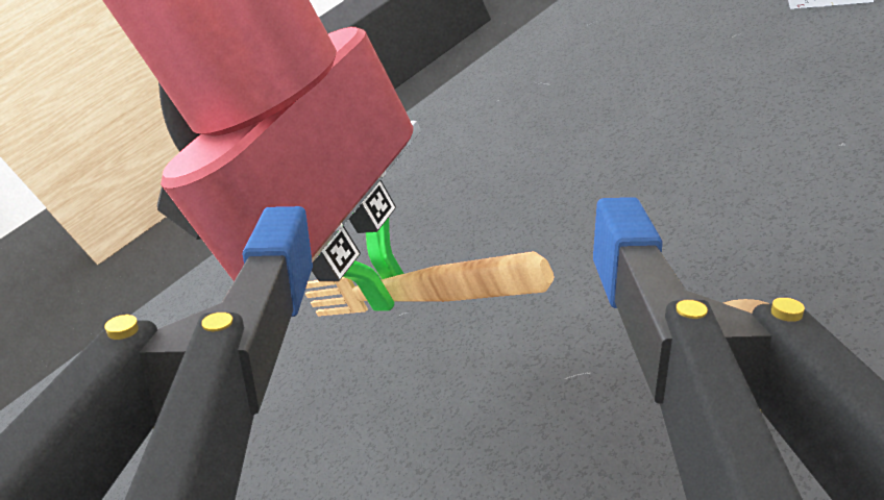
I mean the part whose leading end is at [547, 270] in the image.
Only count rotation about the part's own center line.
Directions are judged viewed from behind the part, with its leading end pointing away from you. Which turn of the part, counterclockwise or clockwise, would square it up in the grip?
clockwise
